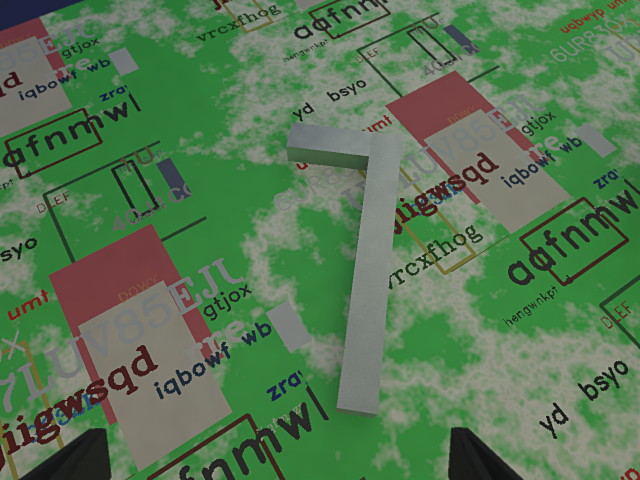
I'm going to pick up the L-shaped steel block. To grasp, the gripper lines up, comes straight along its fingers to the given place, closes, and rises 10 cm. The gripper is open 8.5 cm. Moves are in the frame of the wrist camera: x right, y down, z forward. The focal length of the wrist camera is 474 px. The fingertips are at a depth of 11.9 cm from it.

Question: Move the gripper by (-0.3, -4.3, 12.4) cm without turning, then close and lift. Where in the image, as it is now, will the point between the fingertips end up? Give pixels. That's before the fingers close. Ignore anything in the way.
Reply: (294, 260)

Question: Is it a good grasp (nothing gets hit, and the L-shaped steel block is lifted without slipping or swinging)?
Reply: No

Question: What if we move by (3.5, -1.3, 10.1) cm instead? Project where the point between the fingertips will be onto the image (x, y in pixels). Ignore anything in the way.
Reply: (374, 326)

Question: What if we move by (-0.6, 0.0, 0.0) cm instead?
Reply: (256, 452)

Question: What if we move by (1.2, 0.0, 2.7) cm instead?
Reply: (324, 412)

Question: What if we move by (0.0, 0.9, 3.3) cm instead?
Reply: (288, 435)
